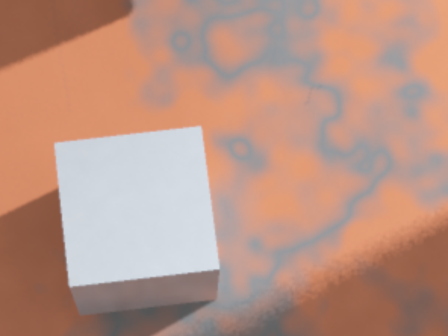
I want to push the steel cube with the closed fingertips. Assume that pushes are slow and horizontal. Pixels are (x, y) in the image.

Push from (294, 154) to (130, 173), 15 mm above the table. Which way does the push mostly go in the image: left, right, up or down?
left

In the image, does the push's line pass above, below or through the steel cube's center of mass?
Above it

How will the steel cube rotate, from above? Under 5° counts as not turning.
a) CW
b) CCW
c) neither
b
